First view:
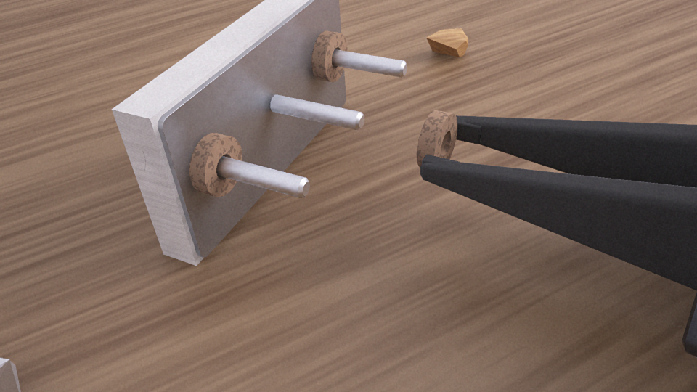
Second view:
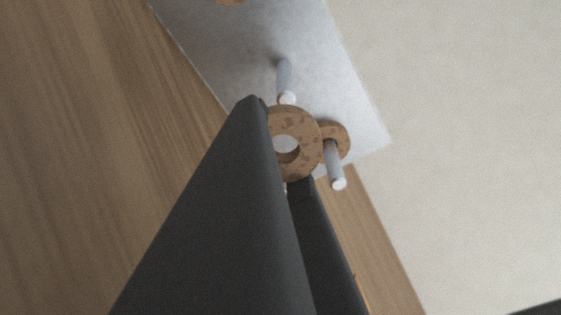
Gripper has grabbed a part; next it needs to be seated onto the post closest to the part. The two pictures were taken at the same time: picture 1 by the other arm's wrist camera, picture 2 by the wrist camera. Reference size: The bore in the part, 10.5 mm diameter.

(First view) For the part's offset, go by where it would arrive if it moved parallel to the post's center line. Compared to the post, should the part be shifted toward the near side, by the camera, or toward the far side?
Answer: Toward the near side, 1 mm.
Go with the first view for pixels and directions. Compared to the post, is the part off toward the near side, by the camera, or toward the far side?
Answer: Toward the far side, 1 mm.
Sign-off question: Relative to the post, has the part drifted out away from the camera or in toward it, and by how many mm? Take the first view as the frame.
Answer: Out away from the camera, 1 mm
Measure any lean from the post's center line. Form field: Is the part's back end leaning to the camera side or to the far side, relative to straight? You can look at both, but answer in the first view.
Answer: The back end leans 3° to the camera side.
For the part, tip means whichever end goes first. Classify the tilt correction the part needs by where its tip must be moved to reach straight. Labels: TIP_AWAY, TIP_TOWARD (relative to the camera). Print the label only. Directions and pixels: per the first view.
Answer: TIP_TOWARD
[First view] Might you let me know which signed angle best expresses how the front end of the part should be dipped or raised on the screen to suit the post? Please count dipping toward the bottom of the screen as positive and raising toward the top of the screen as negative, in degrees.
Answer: +2°
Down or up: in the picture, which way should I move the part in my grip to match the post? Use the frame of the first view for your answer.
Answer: up
